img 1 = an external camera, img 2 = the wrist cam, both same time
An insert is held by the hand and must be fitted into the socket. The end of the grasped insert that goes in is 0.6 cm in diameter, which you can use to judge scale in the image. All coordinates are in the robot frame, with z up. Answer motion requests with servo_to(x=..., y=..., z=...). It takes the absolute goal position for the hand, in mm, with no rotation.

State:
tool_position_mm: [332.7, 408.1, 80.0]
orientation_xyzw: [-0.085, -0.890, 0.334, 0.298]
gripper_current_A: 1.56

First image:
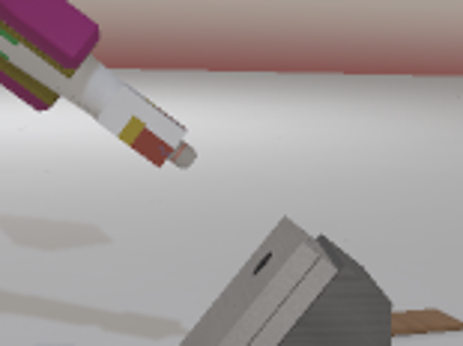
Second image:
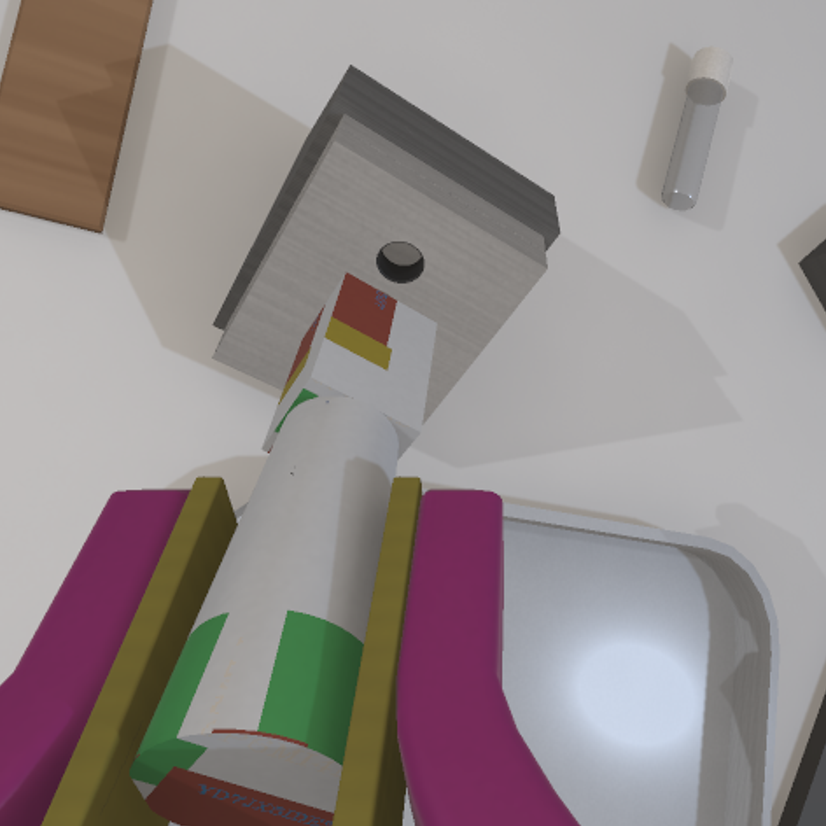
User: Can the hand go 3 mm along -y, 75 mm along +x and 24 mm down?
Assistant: servo_to(x=407.7, y=405.1, z=56.0)
